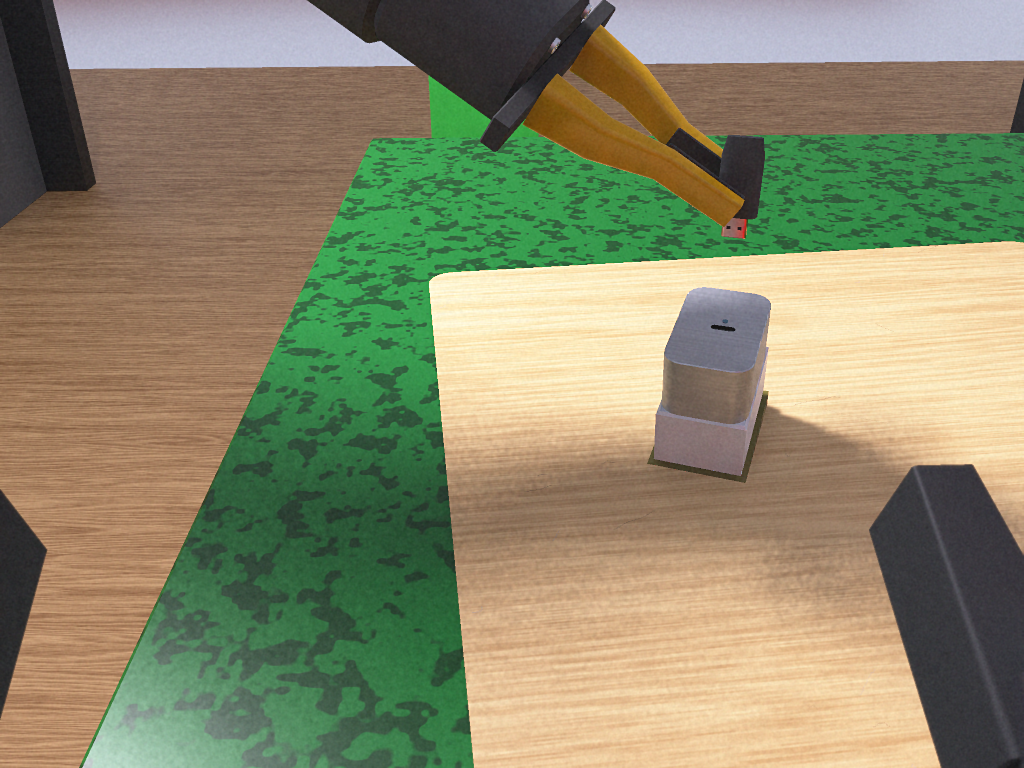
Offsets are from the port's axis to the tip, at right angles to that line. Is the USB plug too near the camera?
No

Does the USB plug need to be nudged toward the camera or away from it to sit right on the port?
Toward it

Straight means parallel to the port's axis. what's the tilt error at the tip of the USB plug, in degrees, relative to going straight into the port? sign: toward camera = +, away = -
+18°

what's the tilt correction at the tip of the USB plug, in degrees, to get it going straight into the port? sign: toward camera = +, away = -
-18°

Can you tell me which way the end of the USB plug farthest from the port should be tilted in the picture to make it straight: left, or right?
Left
